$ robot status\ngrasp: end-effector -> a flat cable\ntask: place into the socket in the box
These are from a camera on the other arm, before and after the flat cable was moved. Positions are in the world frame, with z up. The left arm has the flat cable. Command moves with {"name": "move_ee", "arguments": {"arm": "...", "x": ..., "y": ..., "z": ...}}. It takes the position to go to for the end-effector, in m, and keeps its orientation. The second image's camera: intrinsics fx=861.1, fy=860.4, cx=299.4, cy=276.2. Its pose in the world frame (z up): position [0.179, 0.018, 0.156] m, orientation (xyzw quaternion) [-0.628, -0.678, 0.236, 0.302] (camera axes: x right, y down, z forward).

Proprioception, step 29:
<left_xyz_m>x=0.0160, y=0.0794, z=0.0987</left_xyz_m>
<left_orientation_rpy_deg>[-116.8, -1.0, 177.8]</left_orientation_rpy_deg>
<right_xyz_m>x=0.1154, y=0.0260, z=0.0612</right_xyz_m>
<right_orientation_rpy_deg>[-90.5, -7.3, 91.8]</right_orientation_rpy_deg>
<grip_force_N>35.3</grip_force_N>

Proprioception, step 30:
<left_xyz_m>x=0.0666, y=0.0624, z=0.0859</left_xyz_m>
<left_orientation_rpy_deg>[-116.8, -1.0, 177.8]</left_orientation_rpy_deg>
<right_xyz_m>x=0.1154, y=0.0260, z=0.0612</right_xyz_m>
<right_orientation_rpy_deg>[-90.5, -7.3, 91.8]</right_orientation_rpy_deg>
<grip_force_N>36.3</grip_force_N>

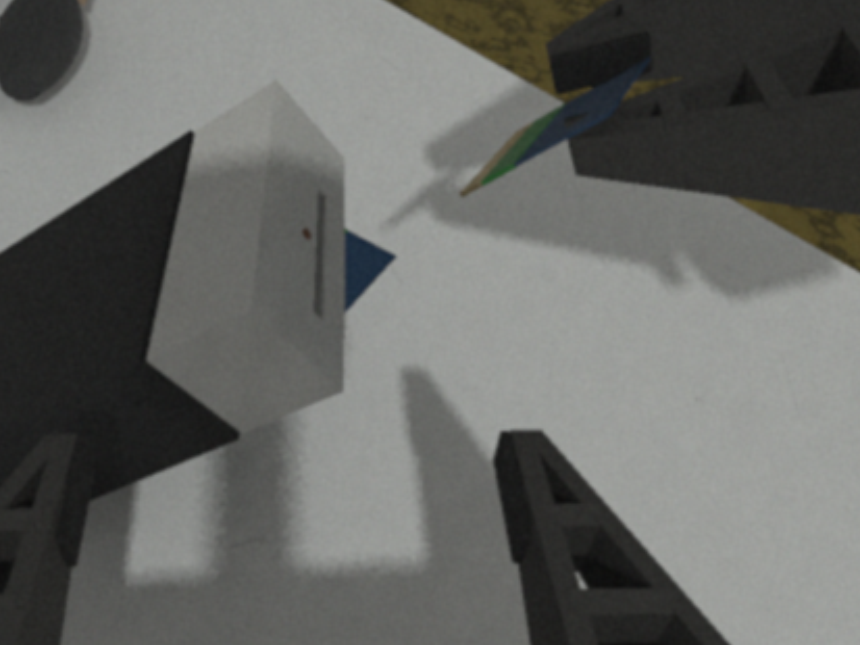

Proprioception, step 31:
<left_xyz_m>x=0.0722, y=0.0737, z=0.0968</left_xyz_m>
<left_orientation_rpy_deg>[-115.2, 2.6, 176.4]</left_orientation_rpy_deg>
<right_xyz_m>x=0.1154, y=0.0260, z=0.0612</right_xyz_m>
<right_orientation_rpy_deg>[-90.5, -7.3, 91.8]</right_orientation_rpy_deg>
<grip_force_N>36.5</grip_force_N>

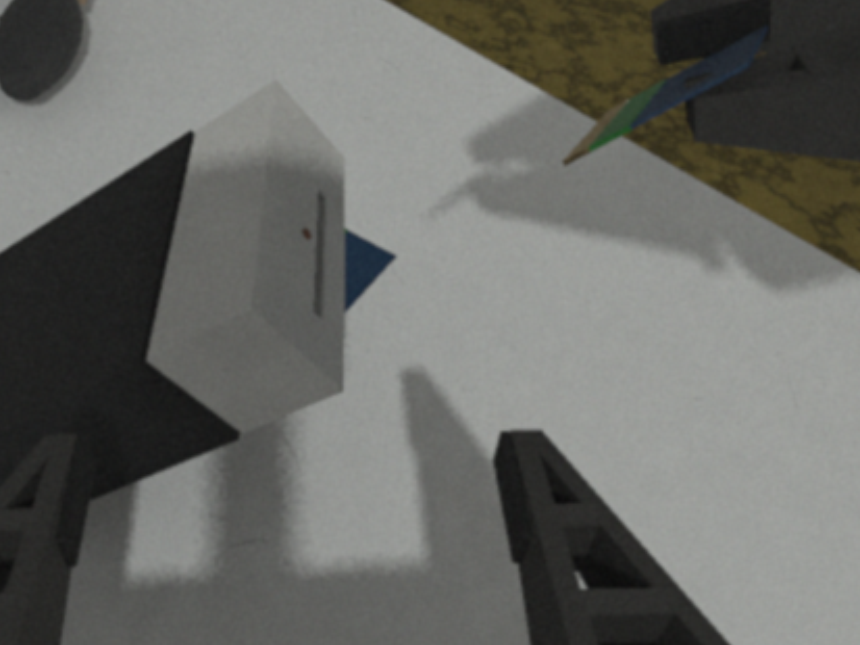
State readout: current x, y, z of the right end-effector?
x=0.1154, y=0.0260, z=0.0612

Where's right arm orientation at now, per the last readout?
[-90.5, -7.3, 91.8]

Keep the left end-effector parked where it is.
{"name": "move_ee", "arguments": {"arm": "left", "x": 0.0722, "y": 0.0737, "z": 0.0968}}
